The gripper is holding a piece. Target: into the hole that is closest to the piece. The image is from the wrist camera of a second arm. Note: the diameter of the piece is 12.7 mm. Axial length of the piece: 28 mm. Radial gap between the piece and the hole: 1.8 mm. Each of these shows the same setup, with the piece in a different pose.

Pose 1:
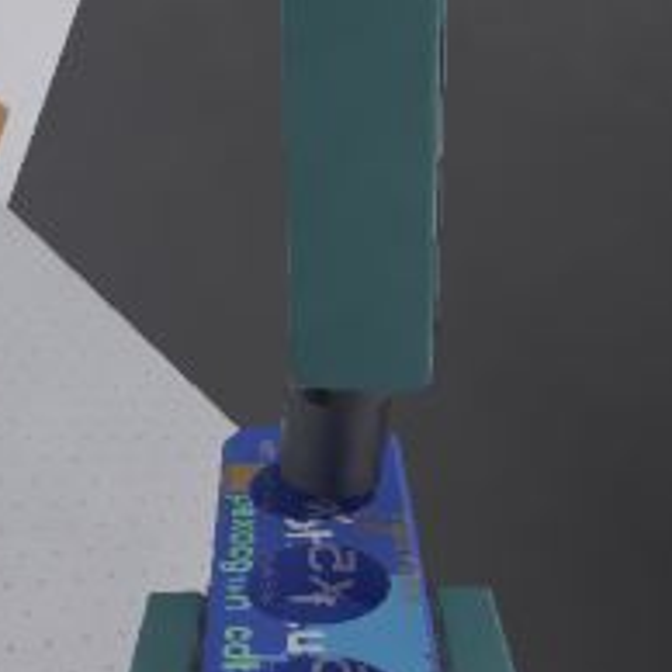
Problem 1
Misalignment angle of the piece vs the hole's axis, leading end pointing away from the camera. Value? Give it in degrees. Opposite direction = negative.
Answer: 0.7

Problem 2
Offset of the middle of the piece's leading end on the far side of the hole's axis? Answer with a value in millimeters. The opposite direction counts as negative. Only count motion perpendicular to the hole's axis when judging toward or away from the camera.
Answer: 0

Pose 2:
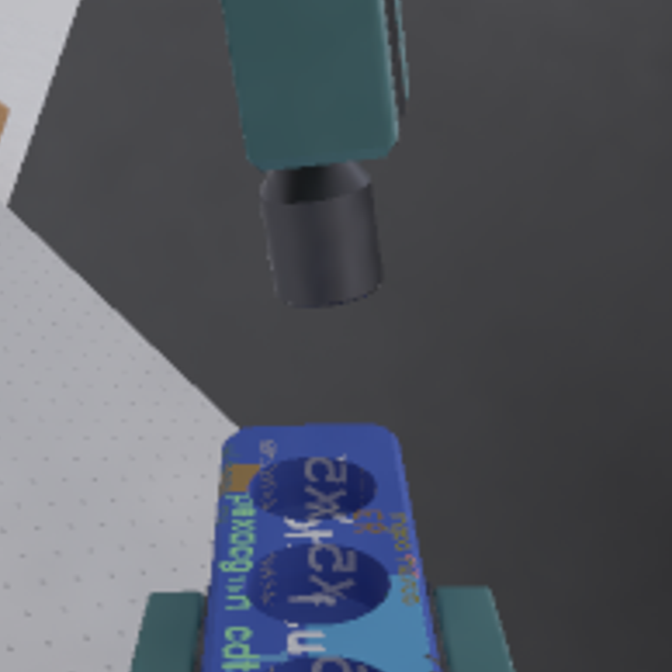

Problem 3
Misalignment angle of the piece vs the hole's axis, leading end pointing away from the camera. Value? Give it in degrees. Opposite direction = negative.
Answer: -0.7

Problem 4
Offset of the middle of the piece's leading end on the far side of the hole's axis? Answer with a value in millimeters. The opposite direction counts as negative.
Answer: 0

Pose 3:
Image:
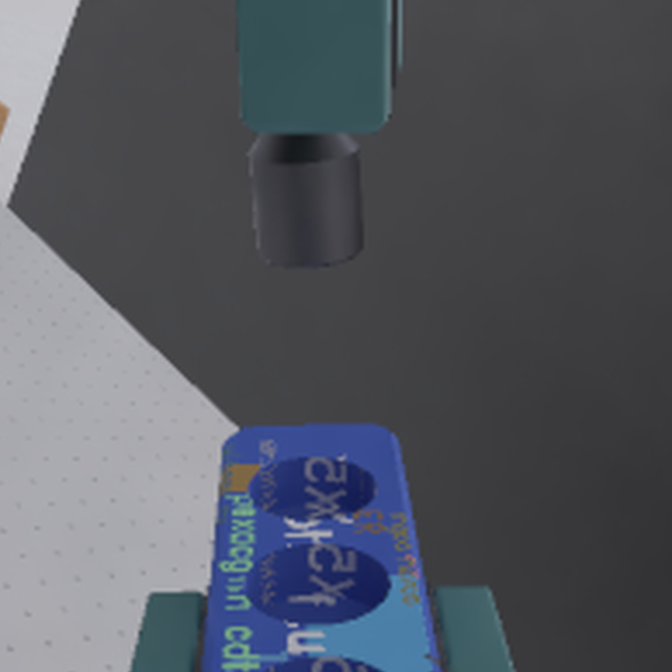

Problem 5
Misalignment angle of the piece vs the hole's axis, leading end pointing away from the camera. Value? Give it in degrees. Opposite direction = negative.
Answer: -0.7

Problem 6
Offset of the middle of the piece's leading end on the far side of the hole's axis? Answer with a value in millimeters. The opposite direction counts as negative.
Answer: 5

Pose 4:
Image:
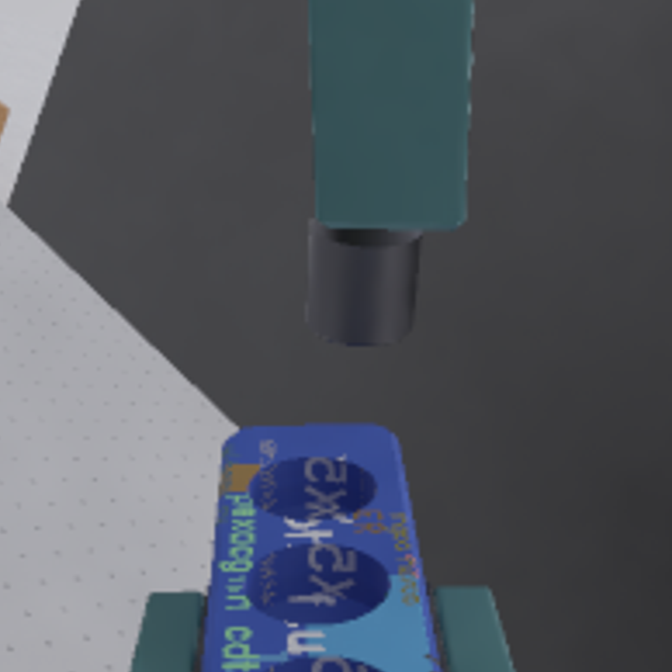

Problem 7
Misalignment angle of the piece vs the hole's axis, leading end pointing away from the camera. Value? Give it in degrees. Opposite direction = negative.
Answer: 3.6

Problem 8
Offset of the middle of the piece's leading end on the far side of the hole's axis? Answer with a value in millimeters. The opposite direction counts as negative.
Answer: -1

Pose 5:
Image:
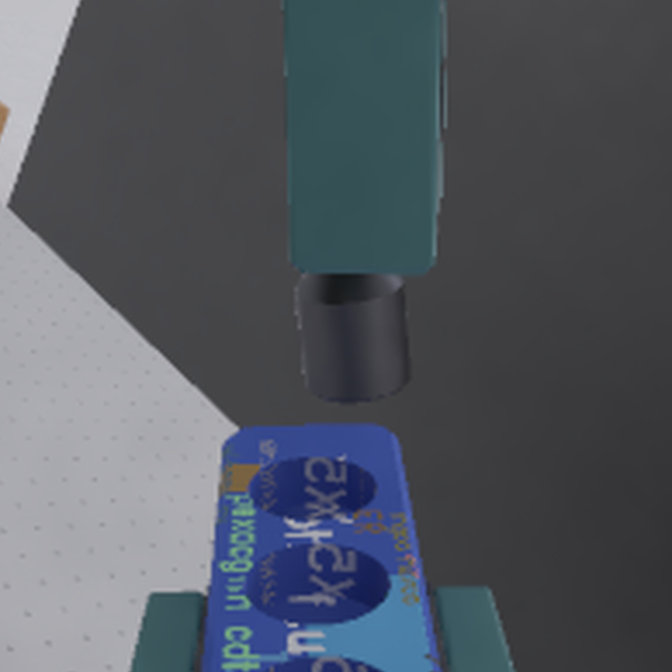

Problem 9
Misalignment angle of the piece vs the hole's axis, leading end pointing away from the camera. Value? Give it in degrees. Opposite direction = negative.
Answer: -1.8

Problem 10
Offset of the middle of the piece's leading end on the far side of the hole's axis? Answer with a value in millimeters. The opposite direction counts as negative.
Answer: -1

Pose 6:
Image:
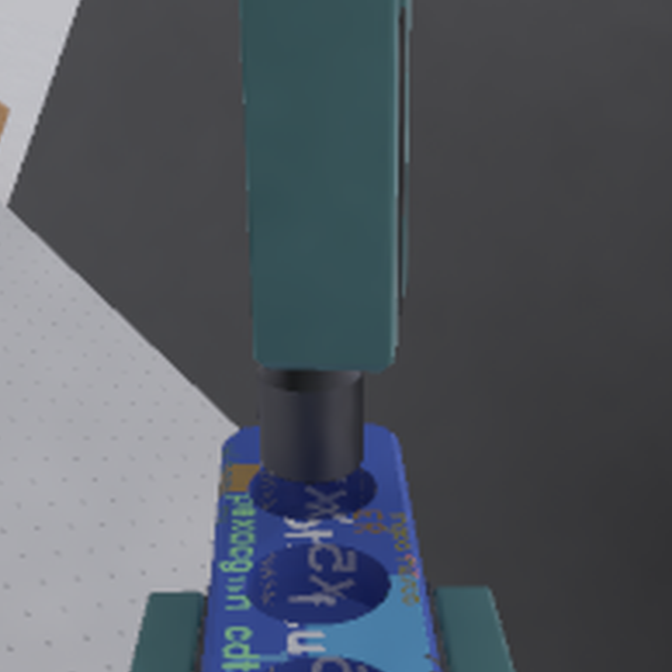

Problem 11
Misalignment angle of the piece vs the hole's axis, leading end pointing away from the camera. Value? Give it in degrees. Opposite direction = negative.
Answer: 0.0

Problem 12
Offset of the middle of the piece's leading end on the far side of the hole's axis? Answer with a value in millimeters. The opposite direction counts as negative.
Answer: 0

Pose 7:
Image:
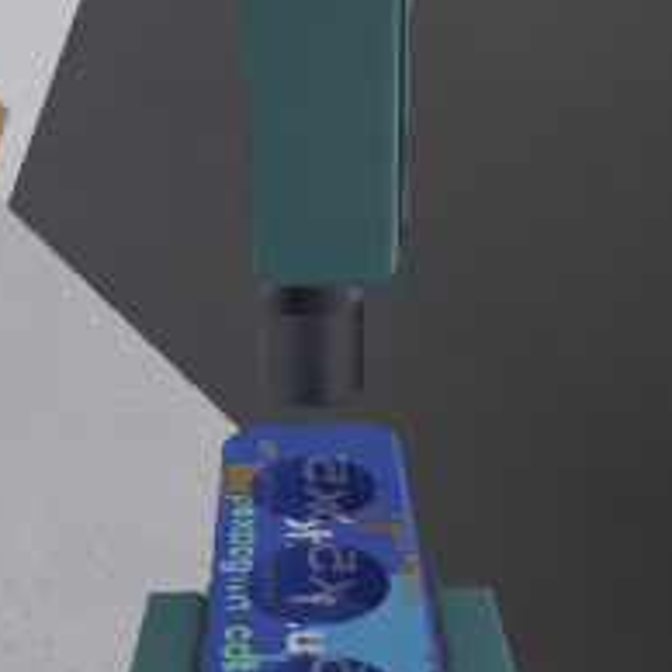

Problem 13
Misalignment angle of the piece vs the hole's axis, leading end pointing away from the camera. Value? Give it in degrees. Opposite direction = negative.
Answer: 2.4

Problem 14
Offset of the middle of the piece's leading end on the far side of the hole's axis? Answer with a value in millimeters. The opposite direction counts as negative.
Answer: 4

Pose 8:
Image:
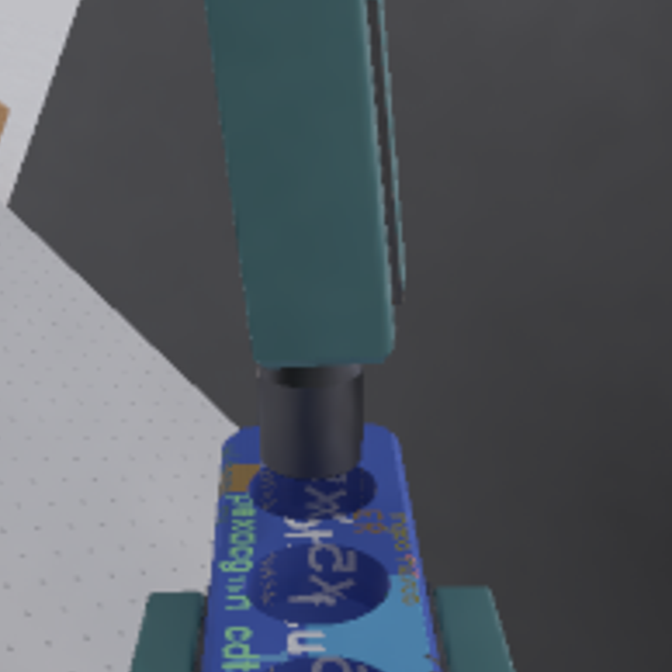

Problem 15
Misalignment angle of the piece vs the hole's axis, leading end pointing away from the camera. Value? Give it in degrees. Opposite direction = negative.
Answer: 0.0

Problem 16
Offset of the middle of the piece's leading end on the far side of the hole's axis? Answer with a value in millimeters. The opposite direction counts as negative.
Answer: 0
